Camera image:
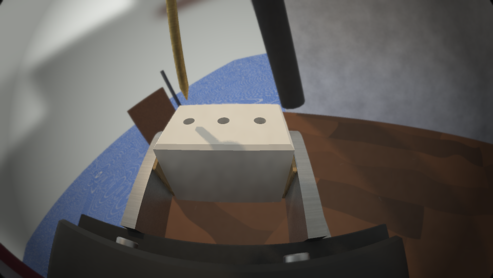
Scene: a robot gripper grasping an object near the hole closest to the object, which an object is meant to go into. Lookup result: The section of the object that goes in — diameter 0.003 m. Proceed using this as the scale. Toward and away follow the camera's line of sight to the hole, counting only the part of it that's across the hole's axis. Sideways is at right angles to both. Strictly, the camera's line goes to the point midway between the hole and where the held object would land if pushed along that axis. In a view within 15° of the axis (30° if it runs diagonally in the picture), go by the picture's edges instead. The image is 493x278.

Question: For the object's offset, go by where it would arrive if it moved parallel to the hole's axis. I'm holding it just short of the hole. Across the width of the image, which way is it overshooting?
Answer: To the right.
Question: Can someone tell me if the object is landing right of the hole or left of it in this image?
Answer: It's landing right of it.
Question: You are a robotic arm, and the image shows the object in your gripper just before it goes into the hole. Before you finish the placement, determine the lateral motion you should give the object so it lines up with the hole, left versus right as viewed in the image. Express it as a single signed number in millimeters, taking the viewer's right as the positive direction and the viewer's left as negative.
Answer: -1 mm
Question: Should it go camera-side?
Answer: No.
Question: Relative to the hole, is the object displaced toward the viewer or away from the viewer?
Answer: Toward the viewer
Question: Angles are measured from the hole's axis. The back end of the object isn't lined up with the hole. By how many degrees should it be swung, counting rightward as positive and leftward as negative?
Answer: +2°
